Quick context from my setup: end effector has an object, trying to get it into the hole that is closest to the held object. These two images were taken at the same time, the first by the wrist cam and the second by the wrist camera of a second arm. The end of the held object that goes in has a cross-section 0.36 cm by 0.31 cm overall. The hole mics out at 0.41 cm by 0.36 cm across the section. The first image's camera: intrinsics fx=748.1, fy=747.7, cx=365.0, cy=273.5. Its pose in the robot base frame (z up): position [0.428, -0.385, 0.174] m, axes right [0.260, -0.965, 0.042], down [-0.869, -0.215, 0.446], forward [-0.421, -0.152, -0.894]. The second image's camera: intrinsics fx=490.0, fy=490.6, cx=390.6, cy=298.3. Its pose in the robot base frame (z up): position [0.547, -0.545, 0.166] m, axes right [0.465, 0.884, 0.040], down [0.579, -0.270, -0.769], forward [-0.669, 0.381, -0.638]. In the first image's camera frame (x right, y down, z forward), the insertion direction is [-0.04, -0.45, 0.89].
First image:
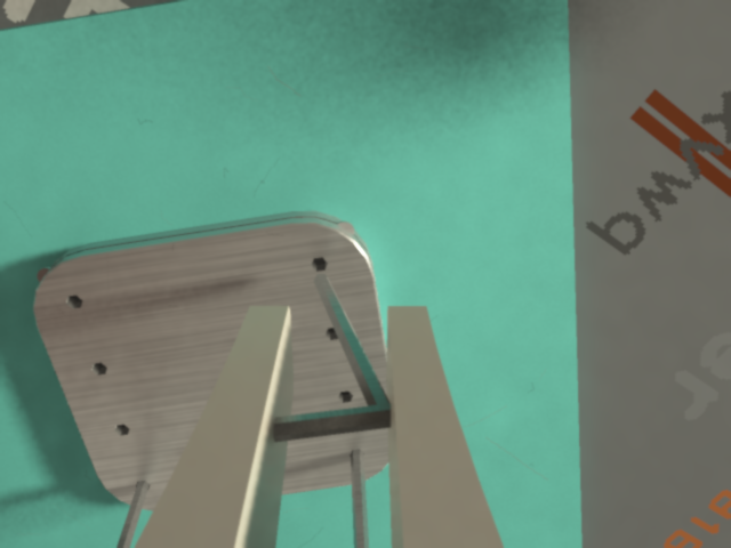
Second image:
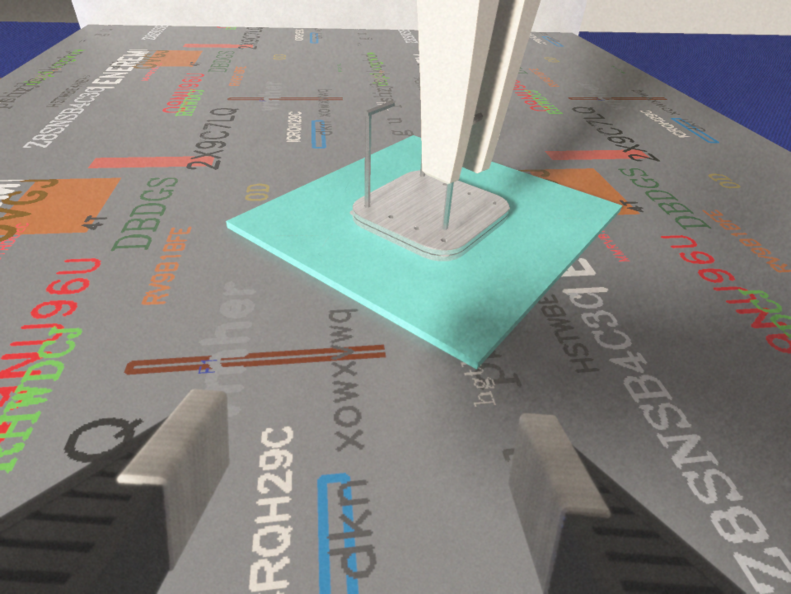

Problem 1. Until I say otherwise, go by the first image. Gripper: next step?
Swing the object's rear end 9° left and 8° farther from the camera, pivoting on its tip. Twist it 8° counterclockwise, as seen from its rear end. Then push it straight in.
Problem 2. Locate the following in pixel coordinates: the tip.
[321, 280]
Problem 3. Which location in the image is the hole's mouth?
[319, 264]
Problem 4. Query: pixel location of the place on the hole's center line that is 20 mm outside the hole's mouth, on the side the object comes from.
[318, 304]
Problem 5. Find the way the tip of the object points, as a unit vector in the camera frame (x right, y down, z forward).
[-0.21, -0.32, 0.92]
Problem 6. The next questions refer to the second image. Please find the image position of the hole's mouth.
[444, 240]
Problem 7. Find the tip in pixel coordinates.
[444, 228]
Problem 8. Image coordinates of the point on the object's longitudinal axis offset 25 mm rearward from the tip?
[449, 193]
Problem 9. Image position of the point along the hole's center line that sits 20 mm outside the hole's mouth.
[448, 209]
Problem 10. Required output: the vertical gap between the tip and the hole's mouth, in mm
8.2 mm
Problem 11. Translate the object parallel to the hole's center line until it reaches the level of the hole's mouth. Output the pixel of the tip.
[443, 240]
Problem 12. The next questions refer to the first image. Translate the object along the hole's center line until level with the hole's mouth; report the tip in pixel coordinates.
[321, 264]
